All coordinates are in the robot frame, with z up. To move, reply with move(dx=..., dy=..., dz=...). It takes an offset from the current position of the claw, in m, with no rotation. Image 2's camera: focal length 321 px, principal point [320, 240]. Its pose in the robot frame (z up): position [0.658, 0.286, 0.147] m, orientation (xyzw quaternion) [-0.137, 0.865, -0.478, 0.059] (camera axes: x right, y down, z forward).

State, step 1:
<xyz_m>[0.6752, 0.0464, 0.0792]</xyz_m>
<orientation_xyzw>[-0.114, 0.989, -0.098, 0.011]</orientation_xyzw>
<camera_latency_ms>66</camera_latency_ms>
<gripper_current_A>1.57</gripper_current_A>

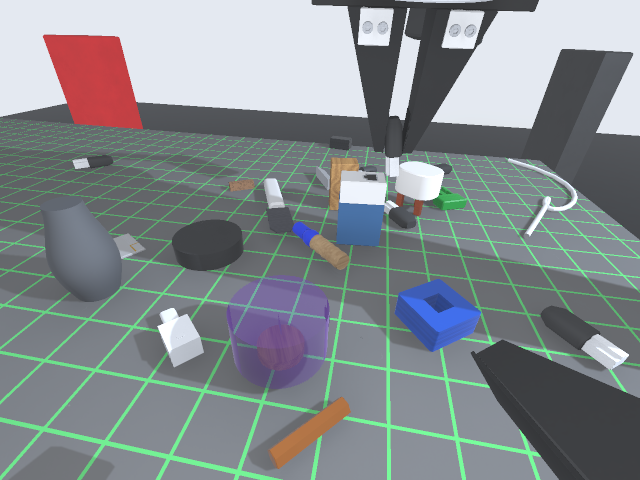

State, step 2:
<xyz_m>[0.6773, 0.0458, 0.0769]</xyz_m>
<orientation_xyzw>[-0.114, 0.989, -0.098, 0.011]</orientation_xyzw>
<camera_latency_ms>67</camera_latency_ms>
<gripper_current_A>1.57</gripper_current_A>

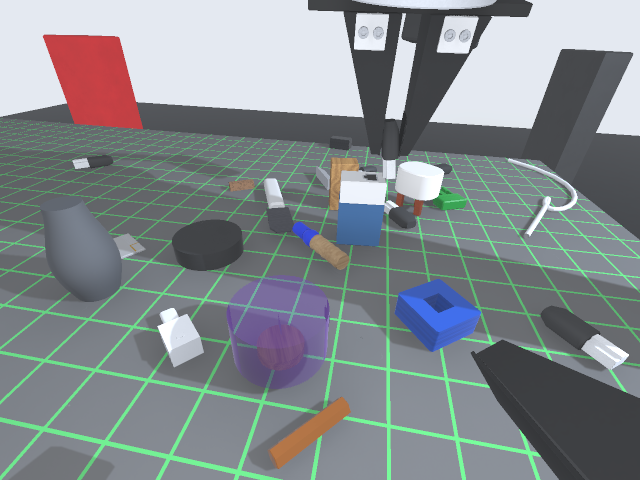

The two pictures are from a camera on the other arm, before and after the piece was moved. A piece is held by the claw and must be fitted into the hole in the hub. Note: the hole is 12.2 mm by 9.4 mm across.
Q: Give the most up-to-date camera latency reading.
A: 67 ms

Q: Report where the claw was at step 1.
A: [0.6752, 0.0464, 0.0792]

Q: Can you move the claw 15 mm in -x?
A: move(dx=-0.0150, dy=0.0000, dz=0.0000)
